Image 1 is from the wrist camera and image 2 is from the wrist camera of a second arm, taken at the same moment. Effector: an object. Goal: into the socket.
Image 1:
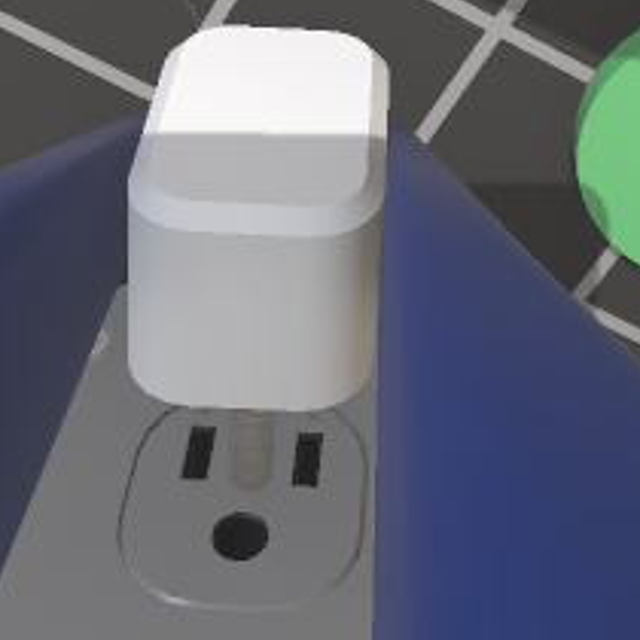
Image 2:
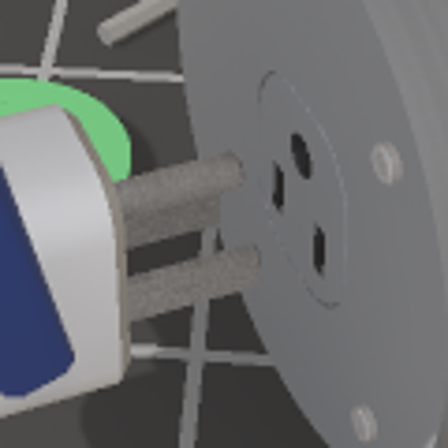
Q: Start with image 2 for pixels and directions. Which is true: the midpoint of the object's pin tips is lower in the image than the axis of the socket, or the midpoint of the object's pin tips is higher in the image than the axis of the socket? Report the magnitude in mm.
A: 0 mm
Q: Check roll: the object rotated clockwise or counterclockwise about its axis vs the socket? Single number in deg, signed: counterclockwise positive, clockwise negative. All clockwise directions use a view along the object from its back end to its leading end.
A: 1.2
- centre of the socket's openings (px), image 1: (247, 491)
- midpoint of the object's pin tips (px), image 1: (256, 434)
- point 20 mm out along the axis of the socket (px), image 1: (252, 352)
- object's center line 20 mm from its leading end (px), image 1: (261, 289)
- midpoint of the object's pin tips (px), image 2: (237, 203)
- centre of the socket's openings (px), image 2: (299, 190)
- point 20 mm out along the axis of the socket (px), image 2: (155, 229)
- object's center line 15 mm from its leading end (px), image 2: (129, 232)
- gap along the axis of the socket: 8 mm
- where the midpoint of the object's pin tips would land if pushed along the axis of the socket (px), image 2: (297, 187)
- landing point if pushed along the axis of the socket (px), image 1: (254, 490)
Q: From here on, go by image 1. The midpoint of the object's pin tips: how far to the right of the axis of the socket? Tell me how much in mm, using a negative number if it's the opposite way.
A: 1
